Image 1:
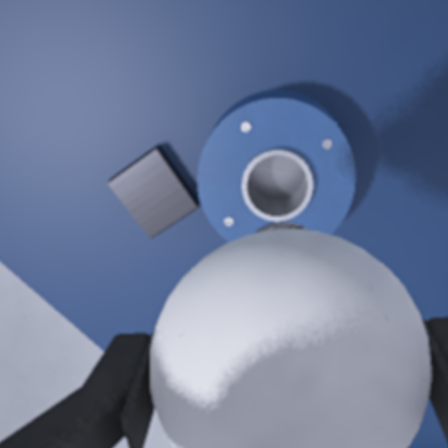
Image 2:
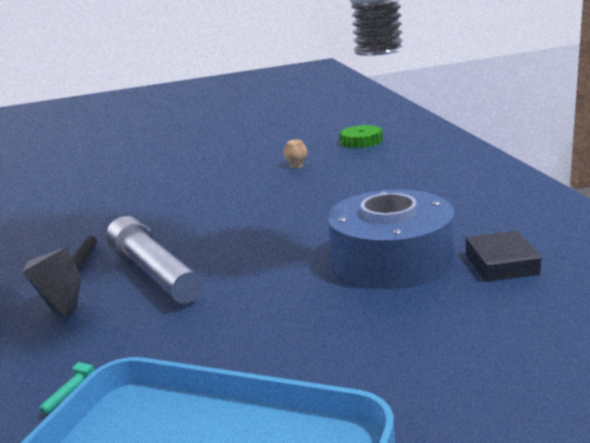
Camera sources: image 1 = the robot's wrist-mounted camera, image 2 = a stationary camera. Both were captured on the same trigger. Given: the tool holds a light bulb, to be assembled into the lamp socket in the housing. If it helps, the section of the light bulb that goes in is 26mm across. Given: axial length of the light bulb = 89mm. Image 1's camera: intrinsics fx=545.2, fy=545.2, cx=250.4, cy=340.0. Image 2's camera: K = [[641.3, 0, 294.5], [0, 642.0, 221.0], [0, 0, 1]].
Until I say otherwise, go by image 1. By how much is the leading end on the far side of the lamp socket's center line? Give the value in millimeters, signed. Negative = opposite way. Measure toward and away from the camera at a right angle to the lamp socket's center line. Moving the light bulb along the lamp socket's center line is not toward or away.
-0.9
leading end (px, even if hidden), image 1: (282, 259)
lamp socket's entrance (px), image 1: (277, 186)
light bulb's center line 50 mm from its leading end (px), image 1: (286, 343)
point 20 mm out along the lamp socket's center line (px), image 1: (277, 200)
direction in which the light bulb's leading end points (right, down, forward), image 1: [0.03, -0.52, 0.86]
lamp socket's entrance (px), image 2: (388, 203)
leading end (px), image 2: (378, 51)
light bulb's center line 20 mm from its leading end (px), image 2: (376, 10)
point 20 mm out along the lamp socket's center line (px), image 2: (386, 170)
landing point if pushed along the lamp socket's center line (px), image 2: (386, 203)
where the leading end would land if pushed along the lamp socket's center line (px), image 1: (278, 184)
